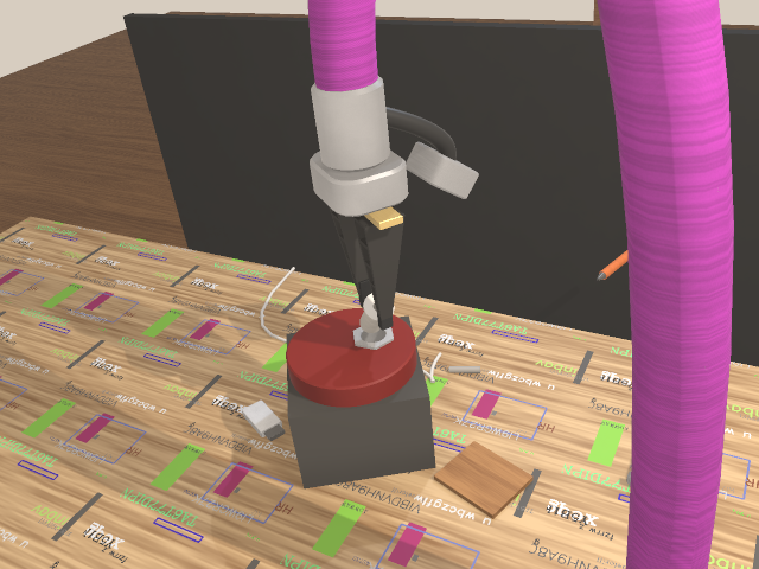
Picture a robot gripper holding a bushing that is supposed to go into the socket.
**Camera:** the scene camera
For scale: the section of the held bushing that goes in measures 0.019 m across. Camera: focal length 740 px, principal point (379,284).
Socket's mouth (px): (373,334)
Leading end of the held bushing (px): (370,323)
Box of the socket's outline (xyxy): [360, 326, 385, 342]
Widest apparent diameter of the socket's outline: 25 px
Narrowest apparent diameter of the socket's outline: 15 px
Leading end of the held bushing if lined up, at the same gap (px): (371,322)
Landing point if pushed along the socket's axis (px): (372,334)
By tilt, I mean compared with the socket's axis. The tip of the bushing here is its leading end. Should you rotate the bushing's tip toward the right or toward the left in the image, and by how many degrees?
Toward the right, 14.8°
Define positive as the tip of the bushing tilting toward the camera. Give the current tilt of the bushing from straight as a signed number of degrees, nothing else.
-31.8
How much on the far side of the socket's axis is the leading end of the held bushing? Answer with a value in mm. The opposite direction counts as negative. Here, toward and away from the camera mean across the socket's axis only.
-0.4
